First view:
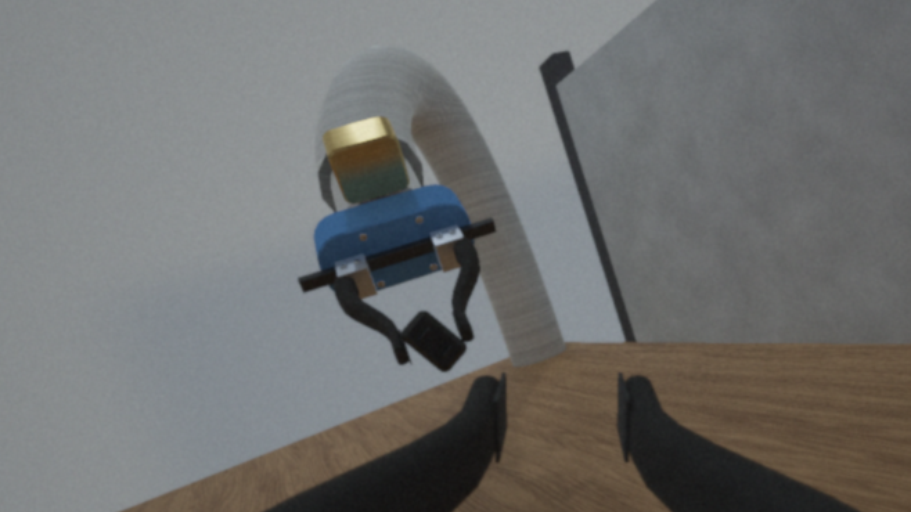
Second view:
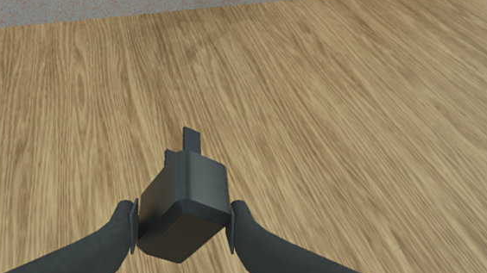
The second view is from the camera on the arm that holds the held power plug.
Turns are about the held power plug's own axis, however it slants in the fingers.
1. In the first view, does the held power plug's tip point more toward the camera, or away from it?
toward
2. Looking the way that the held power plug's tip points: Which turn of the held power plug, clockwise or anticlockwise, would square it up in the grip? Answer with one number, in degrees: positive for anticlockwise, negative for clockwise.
31
